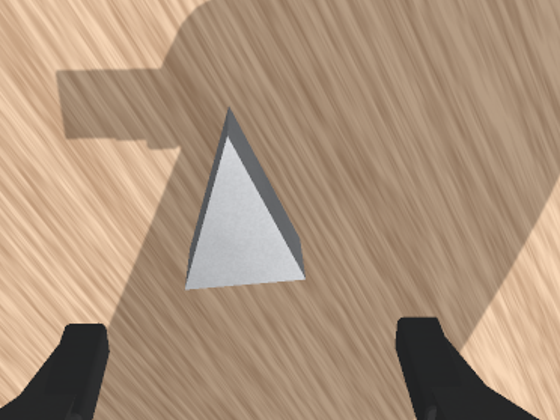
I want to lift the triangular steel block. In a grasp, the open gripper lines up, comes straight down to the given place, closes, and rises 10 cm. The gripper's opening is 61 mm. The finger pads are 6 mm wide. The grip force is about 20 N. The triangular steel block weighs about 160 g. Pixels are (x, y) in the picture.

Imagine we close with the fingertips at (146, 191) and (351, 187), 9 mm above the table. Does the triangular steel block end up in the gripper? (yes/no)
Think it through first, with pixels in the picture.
Way in: clear.
The fingers overlap it by 16 mm from their tips.
Width at the pads: 19 mm
Once gripped, the pads press on it about 20° from head-on.
Weight: about 160 g
Center of mass: (239, 218), 8 mm horizontally from the middle of where it's gripped
The pads can hold that.
Answer: yes
